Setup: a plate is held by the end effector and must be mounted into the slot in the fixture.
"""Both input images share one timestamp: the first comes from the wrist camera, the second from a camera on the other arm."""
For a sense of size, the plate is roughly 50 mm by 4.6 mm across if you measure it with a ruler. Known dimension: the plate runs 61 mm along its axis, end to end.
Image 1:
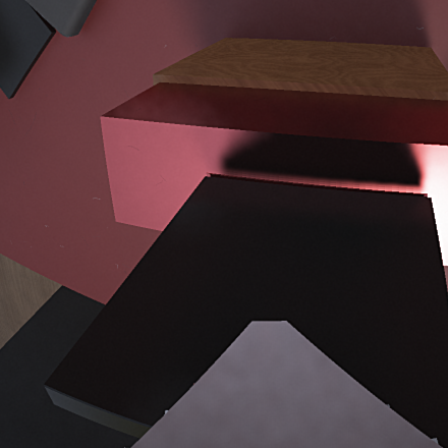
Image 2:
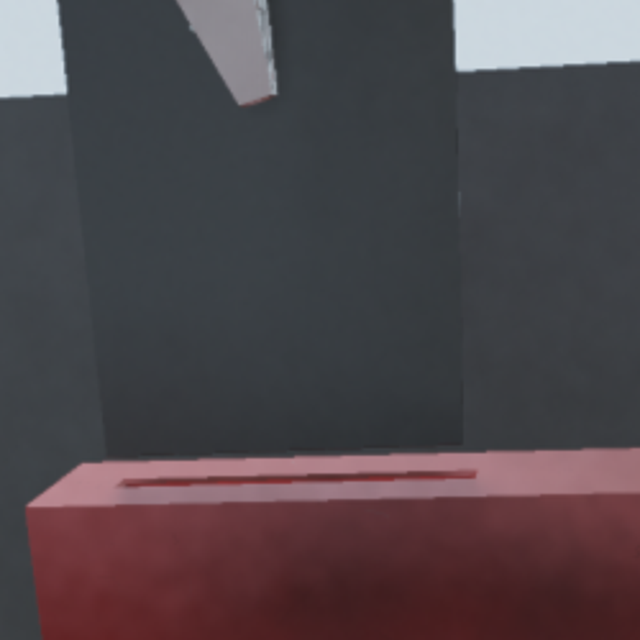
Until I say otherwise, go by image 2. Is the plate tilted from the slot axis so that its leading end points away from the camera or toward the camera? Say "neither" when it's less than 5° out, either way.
neither
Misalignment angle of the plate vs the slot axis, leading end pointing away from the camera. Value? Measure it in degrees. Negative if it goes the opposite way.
-1
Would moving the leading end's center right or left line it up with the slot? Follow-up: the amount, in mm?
right, 1 mm
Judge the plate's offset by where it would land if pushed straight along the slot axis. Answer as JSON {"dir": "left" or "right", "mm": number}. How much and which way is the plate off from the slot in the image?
{"dir": "left", "mm": 1}
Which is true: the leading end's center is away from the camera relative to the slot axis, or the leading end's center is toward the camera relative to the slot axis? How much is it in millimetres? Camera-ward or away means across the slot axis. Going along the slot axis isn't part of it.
toward, 3 mm
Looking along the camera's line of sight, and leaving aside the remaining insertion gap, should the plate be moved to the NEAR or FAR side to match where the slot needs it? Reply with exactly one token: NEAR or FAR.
FAR
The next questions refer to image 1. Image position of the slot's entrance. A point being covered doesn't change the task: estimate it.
(313, 196)
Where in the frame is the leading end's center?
(315, 196)
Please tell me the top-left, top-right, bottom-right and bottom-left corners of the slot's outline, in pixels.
(209, 175), (424, 196), (421, 214), (210, 193)
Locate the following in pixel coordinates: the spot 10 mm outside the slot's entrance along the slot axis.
(306, 219)
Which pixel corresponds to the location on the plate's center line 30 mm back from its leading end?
(289, 288)
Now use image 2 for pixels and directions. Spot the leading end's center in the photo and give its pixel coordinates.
(285, 448)
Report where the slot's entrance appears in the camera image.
(295, 478)
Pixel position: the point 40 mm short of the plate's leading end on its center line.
(265, 138)
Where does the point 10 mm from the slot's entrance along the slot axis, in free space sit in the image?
(291, 407)
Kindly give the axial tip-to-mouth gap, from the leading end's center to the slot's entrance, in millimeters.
5 mm
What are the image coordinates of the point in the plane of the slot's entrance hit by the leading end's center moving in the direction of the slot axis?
(287, 482)
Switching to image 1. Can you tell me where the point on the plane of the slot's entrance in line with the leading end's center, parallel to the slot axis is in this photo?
(318, 186)
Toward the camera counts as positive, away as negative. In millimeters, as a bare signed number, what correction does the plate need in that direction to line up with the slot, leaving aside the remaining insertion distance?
-3
